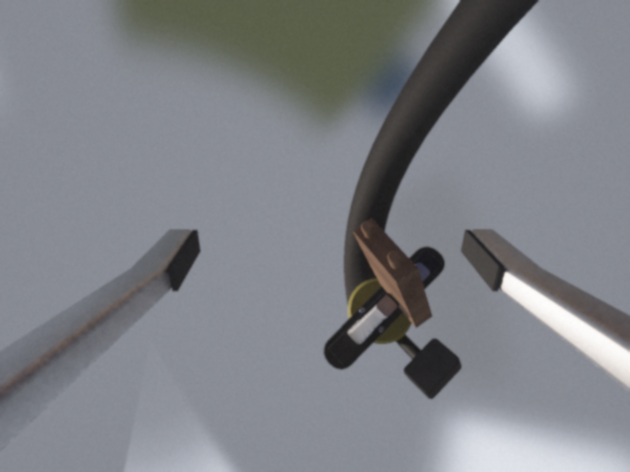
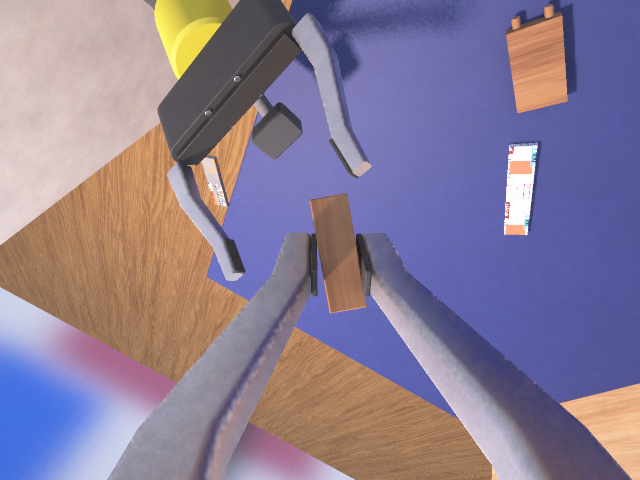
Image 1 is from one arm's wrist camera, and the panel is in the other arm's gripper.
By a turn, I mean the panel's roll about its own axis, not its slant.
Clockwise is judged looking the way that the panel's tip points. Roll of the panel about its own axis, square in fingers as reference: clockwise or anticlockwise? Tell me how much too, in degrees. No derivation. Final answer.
Anticlockwise, 10°

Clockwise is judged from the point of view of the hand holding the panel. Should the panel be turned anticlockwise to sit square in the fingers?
No

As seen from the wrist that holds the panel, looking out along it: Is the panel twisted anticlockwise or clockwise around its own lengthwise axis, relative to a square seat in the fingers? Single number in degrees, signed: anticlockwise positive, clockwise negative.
10

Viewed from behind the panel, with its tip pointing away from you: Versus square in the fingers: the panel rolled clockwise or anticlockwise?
Anticlockwise
